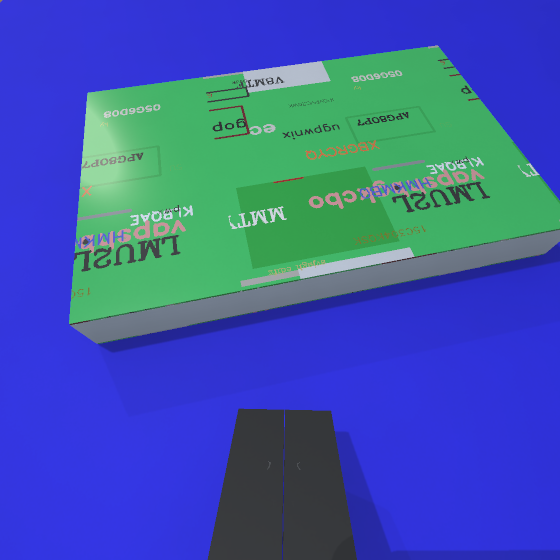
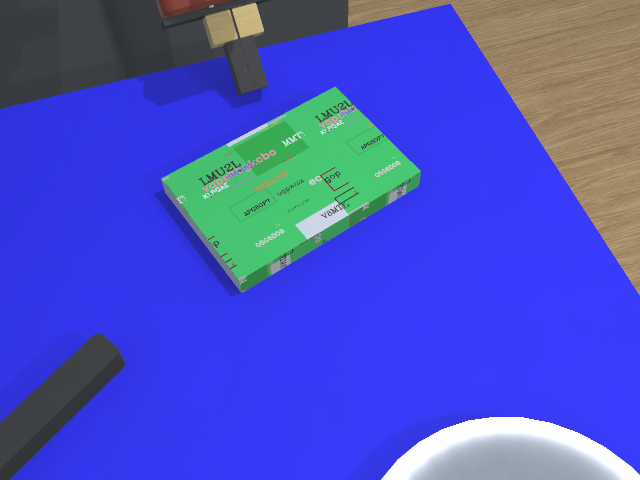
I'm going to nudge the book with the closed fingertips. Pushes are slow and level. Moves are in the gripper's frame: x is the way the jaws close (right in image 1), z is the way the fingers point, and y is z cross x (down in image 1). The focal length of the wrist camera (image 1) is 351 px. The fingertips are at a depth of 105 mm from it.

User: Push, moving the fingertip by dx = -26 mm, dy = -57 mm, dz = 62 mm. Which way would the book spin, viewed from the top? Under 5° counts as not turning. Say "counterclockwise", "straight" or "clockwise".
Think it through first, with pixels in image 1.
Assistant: The push goes from (284, 438) to (224, 214).
In image 1, it goes mostly up.
The center of mass is at (298, 167).
The push's line passes left of the center of mass.
Pushing up, left of the center of mass, turns it clockwise.
Answer: clockwise
